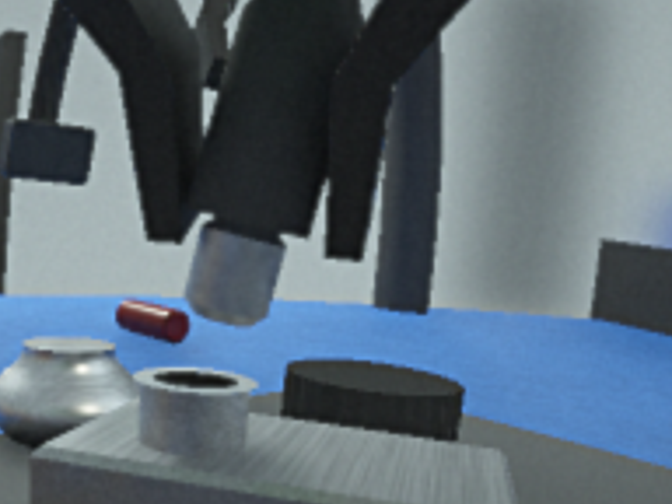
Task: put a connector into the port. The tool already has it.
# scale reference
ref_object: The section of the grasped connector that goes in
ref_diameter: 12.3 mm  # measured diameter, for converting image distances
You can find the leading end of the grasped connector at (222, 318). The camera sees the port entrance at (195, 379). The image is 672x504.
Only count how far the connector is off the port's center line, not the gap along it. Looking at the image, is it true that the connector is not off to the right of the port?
No
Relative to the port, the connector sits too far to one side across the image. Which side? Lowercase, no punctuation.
right
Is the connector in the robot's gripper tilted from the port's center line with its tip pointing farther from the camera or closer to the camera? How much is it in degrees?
2.9° farther
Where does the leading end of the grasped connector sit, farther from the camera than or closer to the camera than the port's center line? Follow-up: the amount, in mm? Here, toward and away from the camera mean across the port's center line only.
Hard to tell from this view: probably between 12.0 mm closer and 0.0 mm. A closer look or another angle would help.
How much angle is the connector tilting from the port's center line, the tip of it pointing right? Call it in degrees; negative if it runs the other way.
-9.5
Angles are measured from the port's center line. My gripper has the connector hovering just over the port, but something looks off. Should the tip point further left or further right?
Further right.
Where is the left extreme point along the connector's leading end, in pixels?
(192, 311)
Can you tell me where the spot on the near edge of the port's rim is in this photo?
(194, 388)
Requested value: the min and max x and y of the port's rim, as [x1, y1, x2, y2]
[152, 371, 238, 389]
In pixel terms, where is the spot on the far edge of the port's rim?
(196, 371)
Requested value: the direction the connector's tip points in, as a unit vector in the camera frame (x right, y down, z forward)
[-0.27, 0.92, 0.29]
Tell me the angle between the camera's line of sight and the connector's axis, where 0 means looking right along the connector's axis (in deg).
80.7
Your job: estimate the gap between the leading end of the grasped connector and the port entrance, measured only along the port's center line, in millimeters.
9.6
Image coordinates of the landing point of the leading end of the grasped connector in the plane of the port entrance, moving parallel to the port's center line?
(216, 385)
